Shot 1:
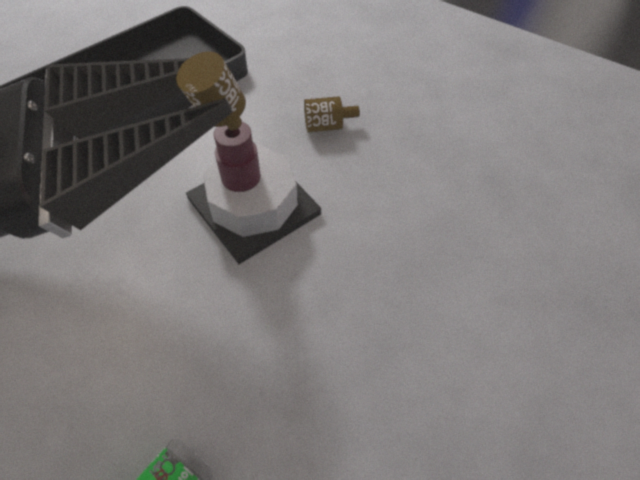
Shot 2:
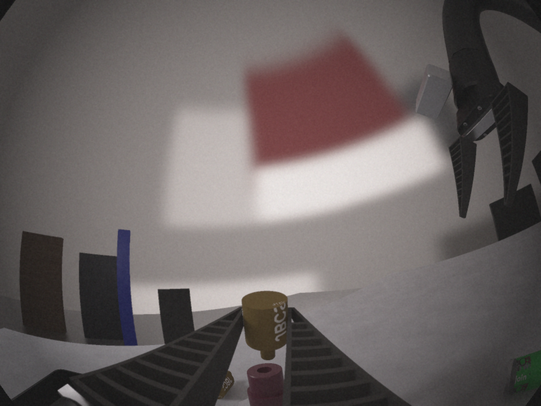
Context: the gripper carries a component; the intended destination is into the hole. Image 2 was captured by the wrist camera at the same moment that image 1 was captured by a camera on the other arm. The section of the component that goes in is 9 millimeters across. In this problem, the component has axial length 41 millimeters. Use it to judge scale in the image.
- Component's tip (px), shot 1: x=234, y=123
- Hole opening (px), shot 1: x=232, y=132
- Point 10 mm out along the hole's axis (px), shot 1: x=229, y=119
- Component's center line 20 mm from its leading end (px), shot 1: x=219, y=100
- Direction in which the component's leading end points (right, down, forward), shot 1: [0.24, 0.38, 0.89]
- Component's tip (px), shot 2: x=268, y=356
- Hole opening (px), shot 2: x=264, y=369
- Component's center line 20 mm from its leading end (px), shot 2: x=266, y=331
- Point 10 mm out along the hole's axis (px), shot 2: x=262, y=356
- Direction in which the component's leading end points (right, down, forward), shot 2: [0.04, 1.00, -0.05]
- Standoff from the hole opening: 9 mm
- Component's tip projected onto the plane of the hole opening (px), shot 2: x=269, y=368
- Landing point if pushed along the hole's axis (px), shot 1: x=237, y=135
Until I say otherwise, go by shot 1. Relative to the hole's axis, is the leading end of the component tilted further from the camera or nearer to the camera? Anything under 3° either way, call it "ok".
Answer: Further
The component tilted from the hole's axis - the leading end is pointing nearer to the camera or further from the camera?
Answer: Further
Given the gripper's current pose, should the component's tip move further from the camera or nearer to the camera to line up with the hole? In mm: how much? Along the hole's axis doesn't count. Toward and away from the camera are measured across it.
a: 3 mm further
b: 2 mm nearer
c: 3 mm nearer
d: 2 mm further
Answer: a
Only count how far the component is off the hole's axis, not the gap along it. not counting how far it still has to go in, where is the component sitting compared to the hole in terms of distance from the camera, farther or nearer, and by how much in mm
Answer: nearer, 3 mm
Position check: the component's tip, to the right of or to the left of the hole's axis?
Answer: Right
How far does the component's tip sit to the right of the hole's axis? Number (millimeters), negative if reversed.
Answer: 2
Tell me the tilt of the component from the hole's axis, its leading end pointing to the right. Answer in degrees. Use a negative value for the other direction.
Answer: 17
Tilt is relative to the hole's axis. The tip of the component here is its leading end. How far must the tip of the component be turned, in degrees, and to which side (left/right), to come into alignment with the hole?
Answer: 17 degrees, left
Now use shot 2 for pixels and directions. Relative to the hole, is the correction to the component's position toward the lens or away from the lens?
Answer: Toward the lens
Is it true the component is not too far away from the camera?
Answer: No
